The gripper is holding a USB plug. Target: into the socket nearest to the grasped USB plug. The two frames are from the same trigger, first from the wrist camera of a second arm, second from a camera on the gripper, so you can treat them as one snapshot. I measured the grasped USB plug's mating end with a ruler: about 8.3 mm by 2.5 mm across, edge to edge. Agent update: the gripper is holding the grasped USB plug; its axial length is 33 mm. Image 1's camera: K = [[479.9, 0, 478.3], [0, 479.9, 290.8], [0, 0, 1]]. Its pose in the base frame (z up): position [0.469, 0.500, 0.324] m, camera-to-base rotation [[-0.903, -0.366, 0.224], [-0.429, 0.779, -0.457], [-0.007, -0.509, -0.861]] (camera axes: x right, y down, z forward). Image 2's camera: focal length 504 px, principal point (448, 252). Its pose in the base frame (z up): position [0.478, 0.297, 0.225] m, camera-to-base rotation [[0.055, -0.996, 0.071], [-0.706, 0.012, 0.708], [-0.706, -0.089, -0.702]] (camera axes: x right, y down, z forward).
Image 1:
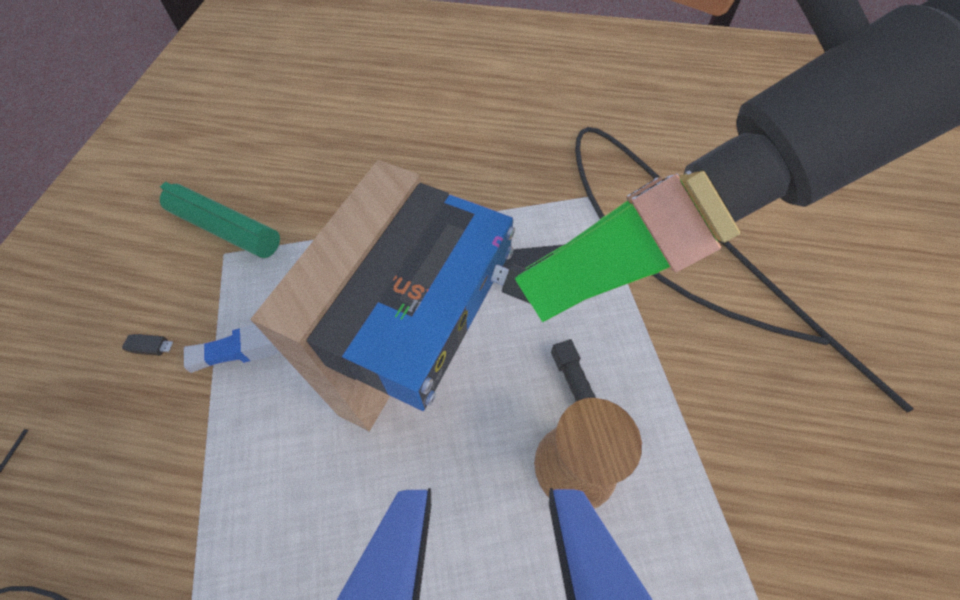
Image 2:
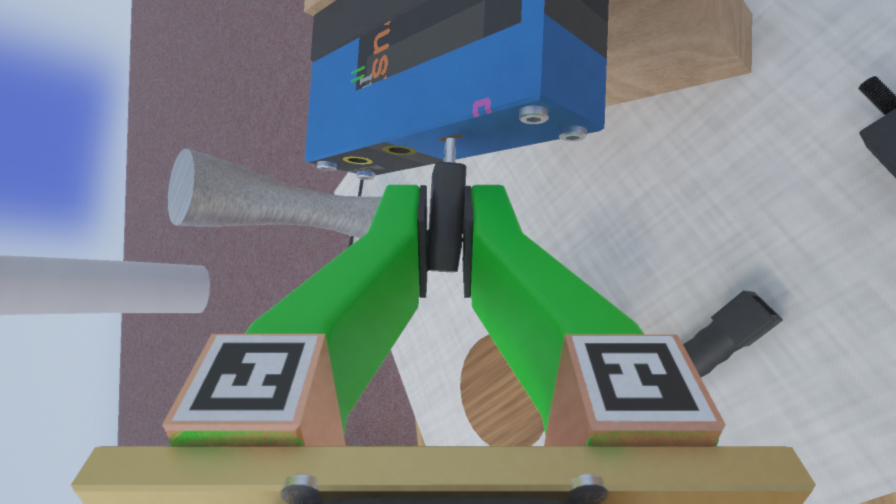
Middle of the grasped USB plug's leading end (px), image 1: (493, 272)
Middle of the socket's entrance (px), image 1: (483, 283)
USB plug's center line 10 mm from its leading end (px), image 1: (513, 280)
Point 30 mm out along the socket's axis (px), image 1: (543, 307)
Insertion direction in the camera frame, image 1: [-0.90, -0.37, 0.22]
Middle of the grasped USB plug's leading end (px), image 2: (450, 141)
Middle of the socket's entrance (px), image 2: (450, 137)
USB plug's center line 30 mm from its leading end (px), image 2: (443, 257)
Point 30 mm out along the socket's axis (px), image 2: (444, 248)
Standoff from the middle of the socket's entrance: 2.9 mm
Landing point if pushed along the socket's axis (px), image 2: (451, 130)
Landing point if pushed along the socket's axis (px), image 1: (487, 270)
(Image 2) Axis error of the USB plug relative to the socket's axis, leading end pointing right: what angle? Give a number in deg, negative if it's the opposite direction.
0.4
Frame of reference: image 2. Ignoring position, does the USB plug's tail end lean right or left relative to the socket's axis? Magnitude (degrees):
Left, 0.4 degrees
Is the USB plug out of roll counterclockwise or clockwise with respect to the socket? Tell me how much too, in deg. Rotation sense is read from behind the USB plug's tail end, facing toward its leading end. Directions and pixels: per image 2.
Counterclockwise, 39.2 degrees
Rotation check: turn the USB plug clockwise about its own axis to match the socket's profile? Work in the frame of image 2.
Yes
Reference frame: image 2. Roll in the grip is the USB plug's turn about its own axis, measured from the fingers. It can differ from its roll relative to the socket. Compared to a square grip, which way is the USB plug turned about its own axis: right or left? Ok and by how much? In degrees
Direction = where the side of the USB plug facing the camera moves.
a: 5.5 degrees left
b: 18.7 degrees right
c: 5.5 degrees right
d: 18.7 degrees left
c
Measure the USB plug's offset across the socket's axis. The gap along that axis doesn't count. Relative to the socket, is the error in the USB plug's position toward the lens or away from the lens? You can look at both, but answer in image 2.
Toward the lens
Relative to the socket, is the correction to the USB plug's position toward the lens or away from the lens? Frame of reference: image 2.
Away from the lens
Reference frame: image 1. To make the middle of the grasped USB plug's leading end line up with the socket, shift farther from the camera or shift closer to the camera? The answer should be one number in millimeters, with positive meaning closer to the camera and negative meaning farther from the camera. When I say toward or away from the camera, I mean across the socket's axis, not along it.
-1.6
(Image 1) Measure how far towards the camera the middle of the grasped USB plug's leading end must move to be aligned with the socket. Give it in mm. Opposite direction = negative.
-1.6
